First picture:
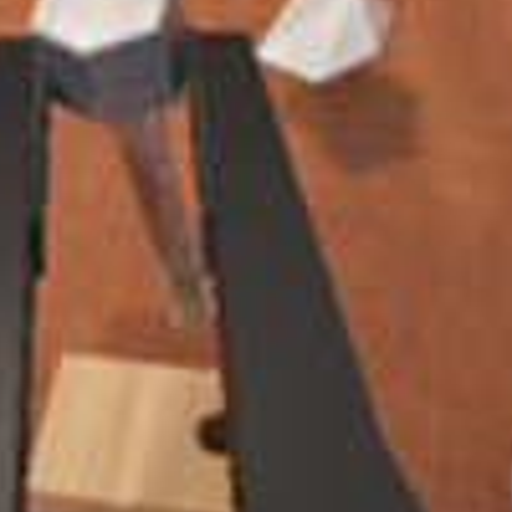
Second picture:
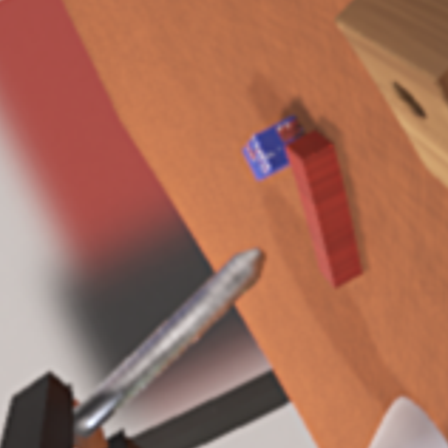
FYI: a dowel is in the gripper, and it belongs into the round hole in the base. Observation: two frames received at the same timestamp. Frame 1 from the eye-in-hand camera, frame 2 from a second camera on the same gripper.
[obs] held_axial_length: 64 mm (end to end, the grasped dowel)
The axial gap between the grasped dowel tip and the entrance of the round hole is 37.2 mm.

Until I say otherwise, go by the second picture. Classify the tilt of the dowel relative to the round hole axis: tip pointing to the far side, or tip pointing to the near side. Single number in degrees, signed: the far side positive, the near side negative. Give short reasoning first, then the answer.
If it were straight, the dowel would be seen about 95° from end-on
It's seen about 100° from end-on
Its rear end leans 100 - 95 = 5° to the far side, so its tip points to the near side
=> -5
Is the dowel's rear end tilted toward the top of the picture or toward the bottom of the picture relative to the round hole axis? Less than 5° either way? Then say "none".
none
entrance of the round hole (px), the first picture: [221, 432]
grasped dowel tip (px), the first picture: [196, 324]
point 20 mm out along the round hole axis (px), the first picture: [216, 378]
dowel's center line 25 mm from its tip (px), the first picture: [165, 220]
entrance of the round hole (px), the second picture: [408, 101]
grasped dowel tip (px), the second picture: [262, 251]
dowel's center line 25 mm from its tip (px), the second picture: [167, 343]
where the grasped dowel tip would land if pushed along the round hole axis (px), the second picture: [415, 110]
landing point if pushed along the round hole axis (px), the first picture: [210, 435]
